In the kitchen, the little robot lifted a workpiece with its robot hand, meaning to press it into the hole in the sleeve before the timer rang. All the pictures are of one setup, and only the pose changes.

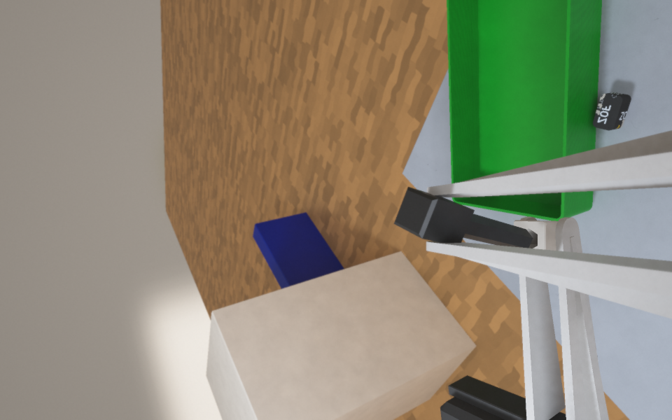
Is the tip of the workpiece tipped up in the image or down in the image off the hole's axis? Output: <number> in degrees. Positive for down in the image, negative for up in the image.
8
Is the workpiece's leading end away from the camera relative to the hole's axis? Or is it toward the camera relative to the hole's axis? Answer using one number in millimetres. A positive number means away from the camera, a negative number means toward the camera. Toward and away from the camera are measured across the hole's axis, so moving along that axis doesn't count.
-2.5
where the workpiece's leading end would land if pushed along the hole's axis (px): (534, 239)
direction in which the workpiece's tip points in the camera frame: [0.76, 0.17, 0.63]

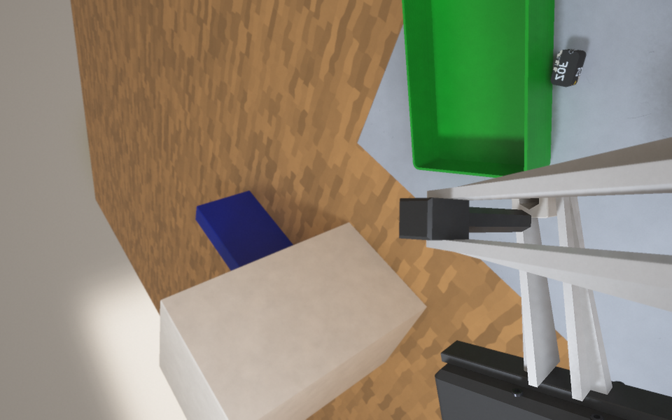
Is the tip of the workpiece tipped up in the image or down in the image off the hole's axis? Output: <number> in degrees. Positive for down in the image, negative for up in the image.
5
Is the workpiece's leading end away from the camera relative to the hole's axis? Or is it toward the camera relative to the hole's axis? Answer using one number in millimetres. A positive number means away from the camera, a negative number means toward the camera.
3.4
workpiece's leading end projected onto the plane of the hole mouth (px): (524, 220)
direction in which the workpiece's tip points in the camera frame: [0.76, 0.03, 0.64]
